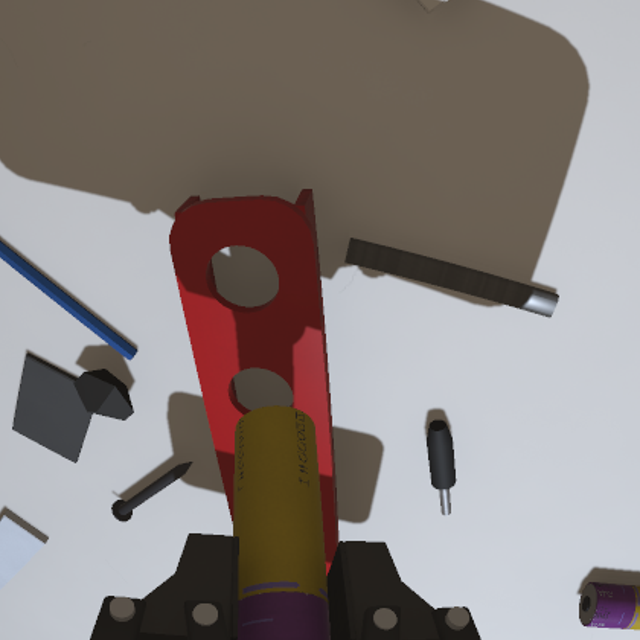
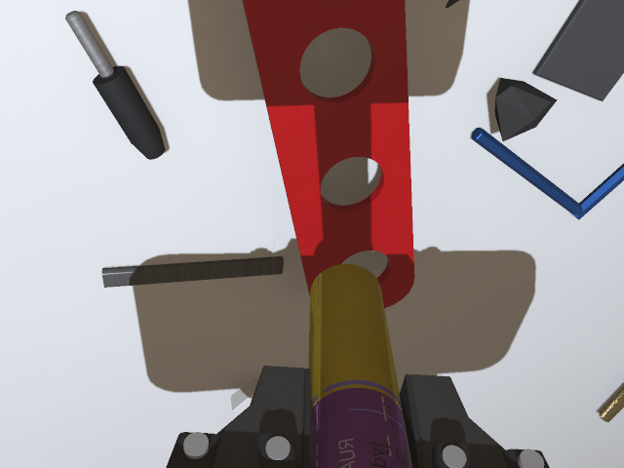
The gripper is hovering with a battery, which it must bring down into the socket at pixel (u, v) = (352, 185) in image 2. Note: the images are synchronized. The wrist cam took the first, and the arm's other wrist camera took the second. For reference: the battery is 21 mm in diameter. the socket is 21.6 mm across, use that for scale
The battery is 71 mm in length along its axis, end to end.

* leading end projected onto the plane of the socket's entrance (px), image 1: [296, 361]
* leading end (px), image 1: [275, 429]
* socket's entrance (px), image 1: [260, 395]
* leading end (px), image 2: [345, 293]
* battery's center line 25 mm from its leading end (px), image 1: [277, 513]
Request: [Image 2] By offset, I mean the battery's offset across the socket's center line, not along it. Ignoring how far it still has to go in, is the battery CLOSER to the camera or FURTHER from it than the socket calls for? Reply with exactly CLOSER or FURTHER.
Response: FURTHER
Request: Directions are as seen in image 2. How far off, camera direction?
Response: 11 mm too far from the camera.
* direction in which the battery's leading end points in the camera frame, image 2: [0.00, -0.47, 0.88]
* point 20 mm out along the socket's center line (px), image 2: [371, 223]
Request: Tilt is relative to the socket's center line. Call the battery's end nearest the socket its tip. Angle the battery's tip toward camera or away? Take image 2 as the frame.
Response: toward
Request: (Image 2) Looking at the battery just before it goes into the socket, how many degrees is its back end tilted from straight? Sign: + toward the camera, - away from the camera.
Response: +16°
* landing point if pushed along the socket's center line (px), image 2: [320, 226]
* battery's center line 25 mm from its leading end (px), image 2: [349, 349]
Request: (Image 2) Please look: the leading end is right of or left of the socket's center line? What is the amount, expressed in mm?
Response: 15 mm left
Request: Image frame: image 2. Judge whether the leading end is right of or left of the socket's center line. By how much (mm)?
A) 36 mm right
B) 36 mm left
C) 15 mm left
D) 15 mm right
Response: C
